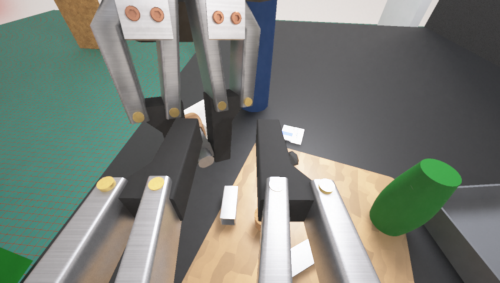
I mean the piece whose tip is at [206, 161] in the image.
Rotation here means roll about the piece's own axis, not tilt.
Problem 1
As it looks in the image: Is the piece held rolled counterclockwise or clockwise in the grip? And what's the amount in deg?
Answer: counterclockwise, 13°
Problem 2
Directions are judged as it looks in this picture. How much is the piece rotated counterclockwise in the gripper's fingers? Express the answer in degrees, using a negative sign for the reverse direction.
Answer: 13
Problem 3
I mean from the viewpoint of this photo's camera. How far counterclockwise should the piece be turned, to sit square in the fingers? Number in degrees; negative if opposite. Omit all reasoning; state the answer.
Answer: -13
